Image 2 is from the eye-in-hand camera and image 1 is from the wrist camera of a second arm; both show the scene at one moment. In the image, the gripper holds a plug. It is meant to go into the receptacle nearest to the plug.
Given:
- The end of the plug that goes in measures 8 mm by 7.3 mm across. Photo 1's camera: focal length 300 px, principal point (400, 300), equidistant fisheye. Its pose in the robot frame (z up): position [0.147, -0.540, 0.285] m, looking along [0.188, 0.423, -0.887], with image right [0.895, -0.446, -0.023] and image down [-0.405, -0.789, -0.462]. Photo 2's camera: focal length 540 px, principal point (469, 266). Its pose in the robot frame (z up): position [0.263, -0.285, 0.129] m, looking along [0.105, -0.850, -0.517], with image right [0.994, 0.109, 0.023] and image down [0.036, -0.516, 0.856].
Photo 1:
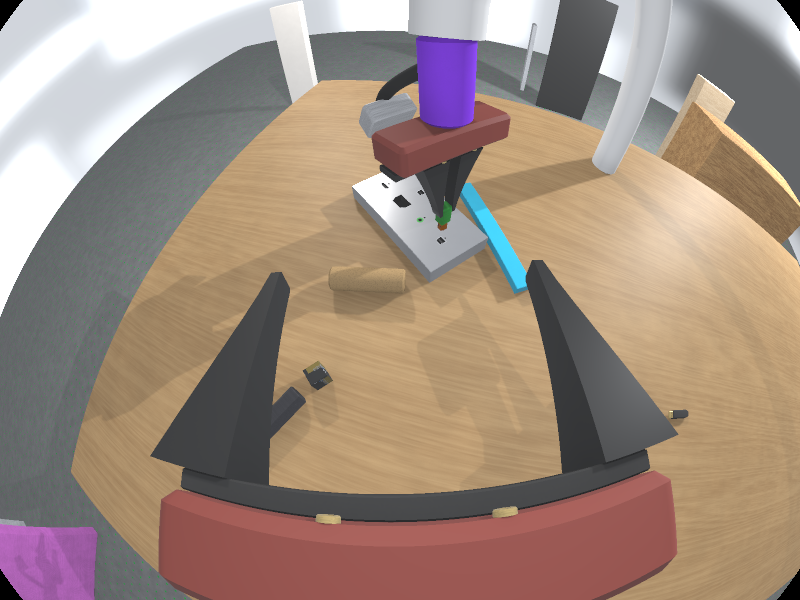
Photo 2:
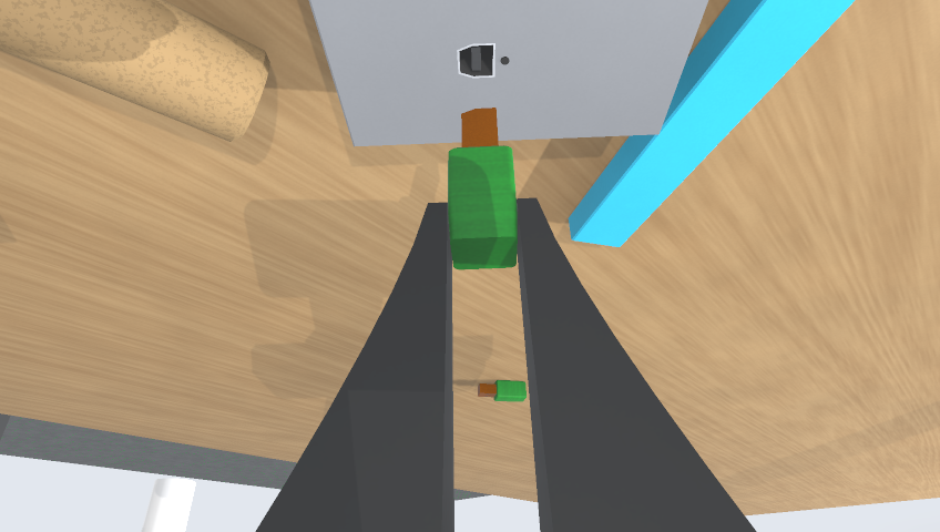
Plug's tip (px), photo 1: (441, 227)
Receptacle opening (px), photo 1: (440, 240)
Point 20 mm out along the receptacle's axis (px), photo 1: (442, 229)
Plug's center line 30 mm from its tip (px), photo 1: (444, 208)
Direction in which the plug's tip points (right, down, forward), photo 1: [0.02, 0.45, 0.89]
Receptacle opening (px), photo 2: (476, 61)
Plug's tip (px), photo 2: (479, 121)
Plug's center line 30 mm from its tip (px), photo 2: (483, 239)
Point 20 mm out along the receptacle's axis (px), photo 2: (479, 122)
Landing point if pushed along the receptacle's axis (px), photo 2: (476, 57)
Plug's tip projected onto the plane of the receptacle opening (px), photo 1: (440, 240)
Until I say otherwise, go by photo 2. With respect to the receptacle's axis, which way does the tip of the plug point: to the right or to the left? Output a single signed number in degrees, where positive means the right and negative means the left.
0.2
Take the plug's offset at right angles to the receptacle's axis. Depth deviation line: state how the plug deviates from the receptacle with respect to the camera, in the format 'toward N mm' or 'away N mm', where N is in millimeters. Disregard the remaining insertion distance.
toward 1 mm
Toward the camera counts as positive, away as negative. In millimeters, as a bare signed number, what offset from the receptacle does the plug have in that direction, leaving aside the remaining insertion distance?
1
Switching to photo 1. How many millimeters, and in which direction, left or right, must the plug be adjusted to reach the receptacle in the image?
1 mm, right
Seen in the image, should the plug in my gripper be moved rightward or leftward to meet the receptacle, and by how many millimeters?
Rightward, 1 mm
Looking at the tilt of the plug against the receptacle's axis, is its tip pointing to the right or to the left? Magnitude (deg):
Left, 0.1°
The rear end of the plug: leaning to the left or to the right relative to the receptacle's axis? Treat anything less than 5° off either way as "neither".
neither
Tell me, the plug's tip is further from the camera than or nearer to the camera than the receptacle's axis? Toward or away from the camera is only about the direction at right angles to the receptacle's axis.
Further
